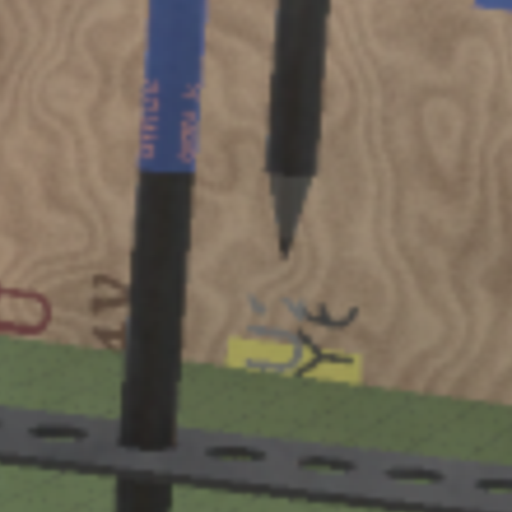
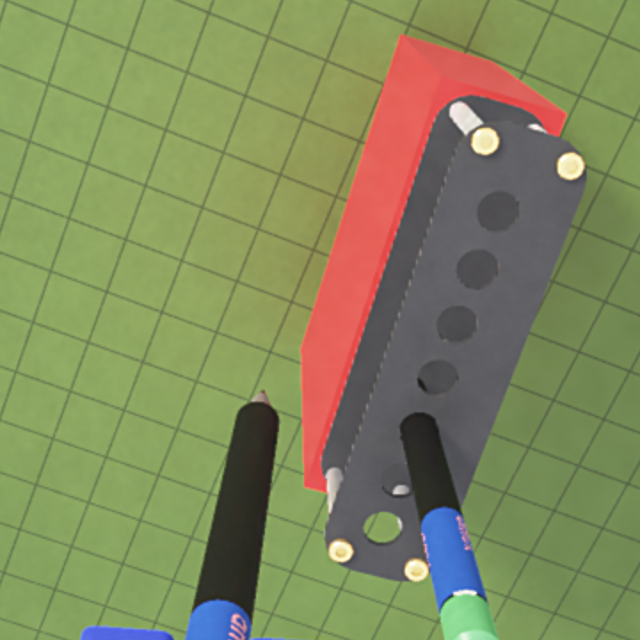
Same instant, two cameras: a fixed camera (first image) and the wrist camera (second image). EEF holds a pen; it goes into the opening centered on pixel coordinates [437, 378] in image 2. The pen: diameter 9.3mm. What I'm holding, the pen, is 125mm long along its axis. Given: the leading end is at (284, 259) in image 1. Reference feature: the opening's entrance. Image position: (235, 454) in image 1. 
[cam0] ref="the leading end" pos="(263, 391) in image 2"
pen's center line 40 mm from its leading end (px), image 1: (301, 28)
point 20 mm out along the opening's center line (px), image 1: (244, 331)
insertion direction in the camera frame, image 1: [-0.08, 0.99, 0.08]
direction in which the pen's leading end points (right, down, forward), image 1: [-0.08, 1.00, 0.02]
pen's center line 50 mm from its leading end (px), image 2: (241, 509)
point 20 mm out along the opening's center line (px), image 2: (449, 414)
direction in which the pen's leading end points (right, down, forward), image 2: [0.05, -0.31, 0.95]
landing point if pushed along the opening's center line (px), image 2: (265, 349)
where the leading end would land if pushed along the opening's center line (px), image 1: (274, 398)
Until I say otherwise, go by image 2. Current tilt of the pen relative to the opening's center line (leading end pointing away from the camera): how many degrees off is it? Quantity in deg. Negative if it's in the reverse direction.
1
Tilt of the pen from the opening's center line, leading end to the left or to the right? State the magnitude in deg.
right, 3 degrees
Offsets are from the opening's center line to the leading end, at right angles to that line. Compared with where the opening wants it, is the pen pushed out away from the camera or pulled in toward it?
Pulled in
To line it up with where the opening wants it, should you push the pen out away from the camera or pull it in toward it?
Push out
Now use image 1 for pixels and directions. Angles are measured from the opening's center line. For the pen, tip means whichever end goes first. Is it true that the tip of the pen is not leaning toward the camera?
No
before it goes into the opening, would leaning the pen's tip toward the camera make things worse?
yes
